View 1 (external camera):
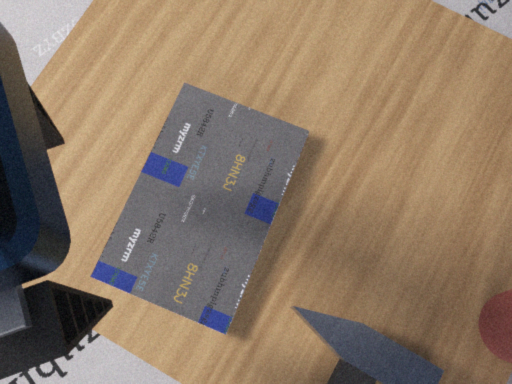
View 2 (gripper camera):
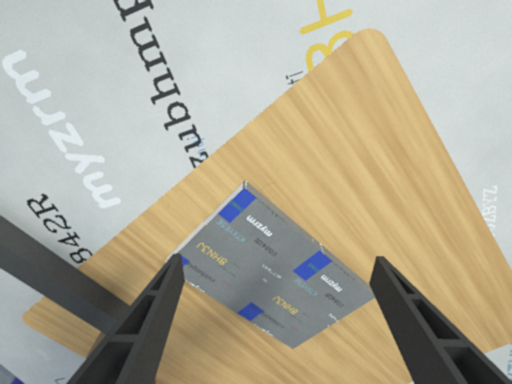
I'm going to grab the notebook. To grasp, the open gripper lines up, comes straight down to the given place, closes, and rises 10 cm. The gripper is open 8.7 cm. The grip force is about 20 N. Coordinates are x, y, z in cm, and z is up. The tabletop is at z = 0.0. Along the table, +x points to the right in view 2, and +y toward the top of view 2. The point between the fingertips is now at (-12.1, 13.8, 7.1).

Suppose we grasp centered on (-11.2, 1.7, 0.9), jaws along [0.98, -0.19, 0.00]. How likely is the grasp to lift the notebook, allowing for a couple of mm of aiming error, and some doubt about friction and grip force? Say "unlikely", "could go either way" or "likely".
unlikely
